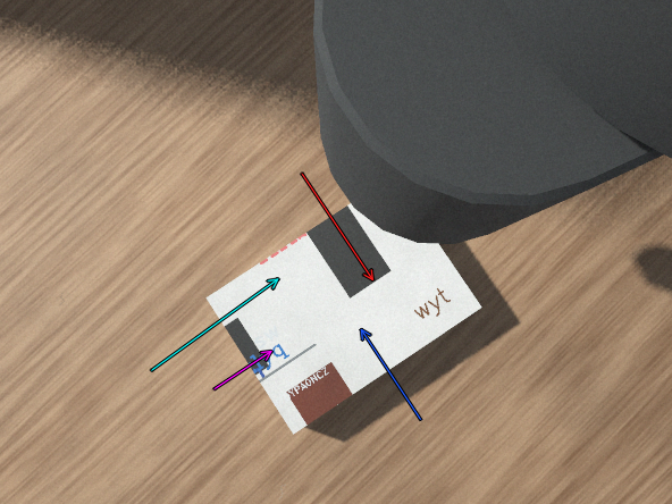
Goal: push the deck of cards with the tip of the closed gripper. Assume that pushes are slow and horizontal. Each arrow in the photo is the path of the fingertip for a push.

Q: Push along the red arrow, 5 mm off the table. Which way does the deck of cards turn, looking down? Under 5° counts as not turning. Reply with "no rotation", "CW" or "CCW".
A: CW
